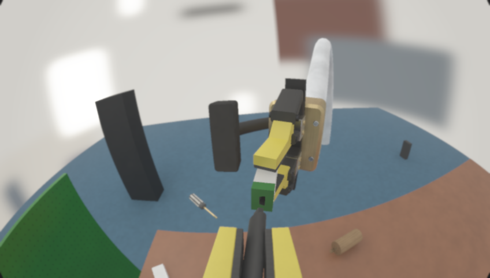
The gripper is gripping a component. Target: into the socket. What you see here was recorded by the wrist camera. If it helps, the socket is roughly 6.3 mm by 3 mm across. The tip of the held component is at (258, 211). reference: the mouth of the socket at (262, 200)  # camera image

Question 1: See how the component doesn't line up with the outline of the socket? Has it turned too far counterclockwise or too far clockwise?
clockwise
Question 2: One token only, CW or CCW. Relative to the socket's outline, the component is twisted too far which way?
CW
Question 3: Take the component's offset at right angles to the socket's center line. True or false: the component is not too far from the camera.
True
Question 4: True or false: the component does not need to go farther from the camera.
False
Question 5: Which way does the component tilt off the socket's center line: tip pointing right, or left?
left
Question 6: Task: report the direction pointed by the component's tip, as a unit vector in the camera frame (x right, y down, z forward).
[0.12, -0.37, 0.92]
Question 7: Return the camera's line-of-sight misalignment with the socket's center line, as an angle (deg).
43°
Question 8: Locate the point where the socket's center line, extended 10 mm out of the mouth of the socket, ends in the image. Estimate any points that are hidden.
(258, 215)
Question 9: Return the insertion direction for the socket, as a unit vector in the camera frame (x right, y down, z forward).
[0.22, -0.37, 0.90]
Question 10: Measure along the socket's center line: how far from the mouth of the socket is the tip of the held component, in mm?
12 mm
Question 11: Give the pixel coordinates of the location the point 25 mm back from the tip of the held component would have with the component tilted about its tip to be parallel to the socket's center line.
(245, 262)
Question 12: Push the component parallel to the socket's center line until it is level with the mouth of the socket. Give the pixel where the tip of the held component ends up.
(262, 194)
